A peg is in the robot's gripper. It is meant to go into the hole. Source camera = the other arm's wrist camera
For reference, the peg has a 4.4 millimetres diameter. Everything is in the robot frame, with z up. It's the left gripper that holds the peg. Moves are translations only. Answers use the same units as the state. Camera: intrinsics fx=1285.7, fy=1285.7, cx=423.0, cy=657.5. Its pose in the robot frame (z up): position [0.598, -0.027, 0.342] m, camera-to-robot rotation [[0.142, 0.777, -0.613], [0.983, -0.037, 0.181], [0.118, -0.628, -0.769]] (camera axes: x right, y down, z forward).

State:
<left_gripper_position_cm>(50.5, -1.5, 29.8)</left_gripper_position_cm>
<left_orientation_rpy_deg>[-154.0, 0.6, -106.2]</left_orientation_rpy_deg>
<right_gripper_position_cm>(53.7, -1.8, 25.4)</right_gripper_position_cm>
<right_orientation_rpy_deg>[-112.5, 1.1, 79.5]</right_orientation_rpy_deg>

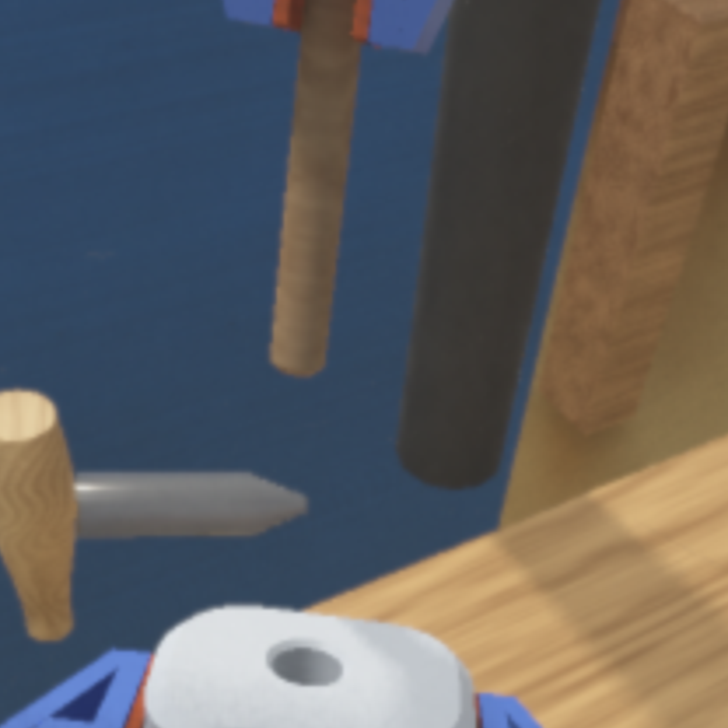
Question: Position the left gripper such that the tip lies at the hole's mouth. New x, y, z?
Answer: (52.9, -1.6, 29.0)

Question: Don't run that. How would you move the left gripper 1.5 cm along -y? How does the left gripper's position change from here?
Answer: (0.0, -1.5, 0.0)
